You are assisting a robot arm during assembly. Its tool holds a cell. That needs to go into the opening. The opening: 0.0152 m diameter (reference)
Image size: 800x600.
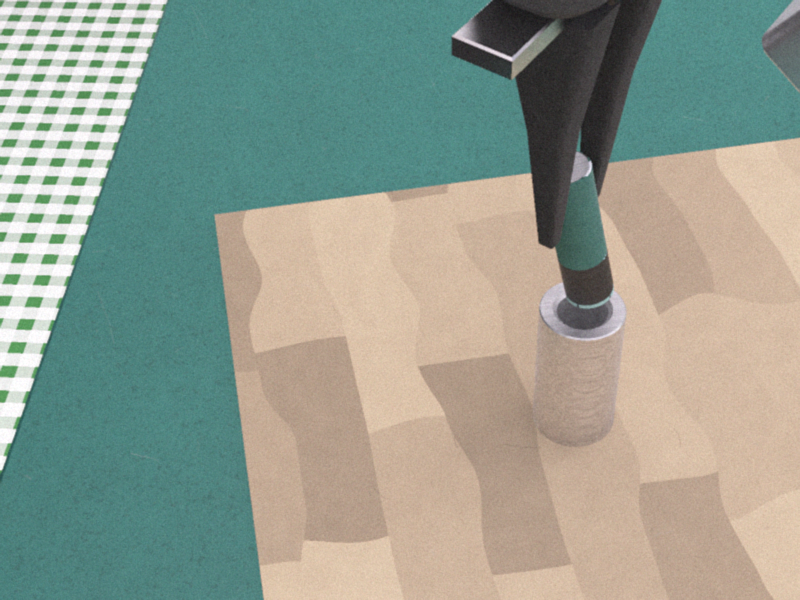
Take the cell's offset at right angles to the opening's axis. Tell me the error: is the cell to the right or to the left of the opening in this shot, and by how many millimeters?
To the right, 1.5 millimeters
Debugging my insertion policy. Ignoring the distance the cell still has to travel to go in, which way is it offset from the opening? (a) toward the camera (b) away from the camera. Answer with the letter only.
b
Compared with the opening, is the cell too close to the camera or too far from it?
Too far
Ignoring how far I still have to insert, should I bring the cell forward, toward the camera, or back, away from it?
I should bring it forward.
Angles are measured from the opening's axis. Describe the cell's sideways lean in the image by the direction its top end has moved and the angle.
Left, 11°
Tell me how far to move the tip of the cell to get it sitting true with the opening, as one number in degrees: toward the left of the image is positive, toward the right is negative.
11°
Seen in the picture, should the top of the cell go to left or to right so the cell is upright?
right
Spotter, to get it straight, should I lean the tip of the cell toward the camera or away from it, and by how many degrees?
Toward the camera, 6°
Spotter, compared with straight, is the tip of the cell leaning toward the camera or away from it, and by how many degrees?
Away from the camera, 6°
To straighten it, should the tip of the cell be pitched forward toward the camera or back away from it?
The tip should be pitched forward toward the camera.
